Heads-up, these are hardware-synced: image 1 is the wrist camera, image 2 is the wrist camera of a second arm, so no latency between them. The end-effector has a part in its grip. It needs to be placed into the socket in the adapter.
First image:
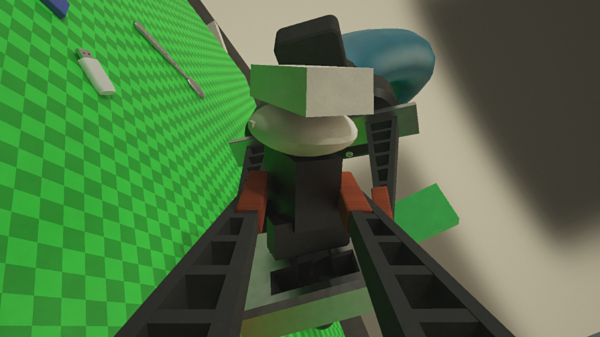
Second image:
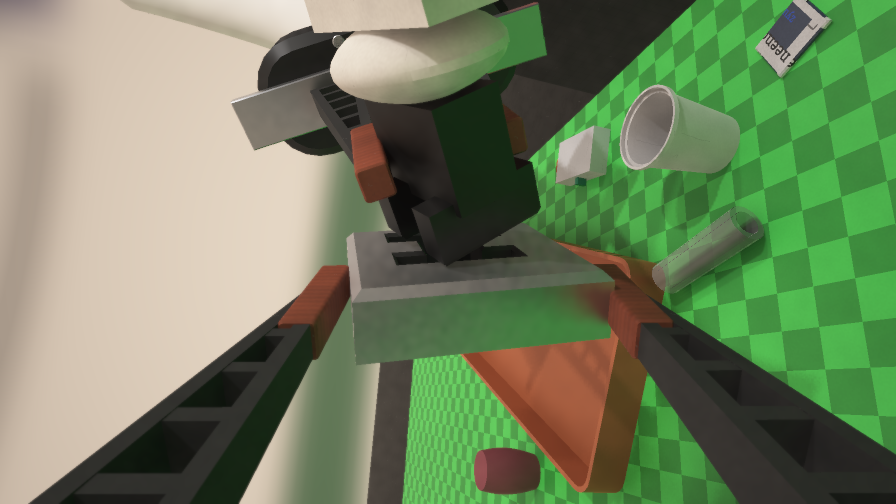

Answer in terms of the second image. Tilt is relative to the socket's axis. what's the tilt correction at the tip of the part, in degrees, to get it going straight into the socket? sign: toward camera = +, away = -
+16°
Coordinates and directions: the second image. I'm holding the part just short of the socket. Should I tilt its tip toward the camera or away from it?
Toward the camera.
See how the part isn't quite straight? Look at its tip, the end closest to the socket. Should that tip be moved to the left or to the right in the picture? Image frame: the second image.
Left
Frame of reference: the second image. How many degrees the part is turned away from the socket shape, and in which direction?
19° counterclockwise
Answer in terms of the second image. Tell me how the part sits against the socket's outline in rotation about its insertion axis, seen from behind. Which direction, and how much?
Counterclockwise, 19 degrees
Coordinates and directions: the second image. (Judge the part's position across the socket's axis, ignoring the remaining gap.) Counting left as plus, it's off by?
-3.4 mm
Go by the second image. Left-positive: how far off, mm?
-3.4 mm
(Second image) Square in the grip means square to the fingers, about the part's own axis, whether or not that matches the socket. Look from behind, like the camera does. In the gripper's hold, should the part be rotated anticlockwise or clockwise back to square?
It should be rotated clockwise by 21 degrees.
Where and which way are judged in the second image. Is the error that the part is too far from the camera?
No
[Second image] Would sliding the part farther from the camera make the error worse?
No
